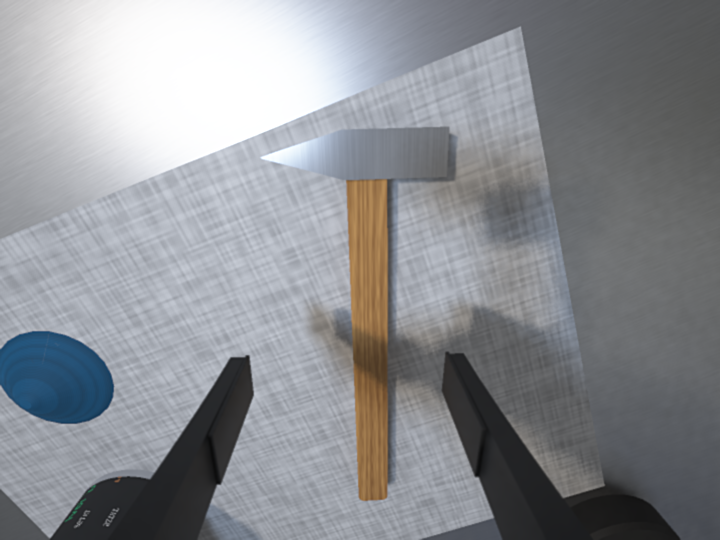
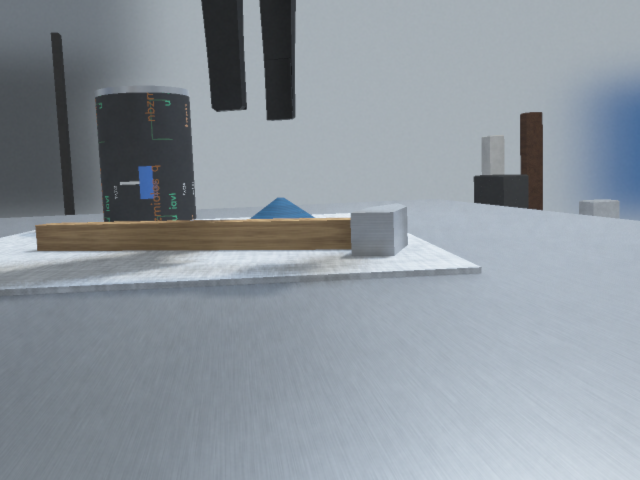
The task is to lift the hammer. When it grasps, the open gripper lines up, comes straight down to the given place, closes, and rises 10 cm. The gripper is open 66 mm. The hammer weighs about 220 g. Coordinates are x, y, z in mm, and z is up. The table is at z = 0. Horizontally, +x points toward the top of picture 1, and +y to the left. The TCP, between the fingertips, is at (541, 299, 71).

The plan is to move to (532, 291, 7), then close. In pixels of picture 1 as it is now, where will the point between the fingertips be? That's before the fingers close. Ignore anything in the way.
(362, 311)

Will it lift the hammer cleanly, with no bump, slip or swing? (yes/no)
yes
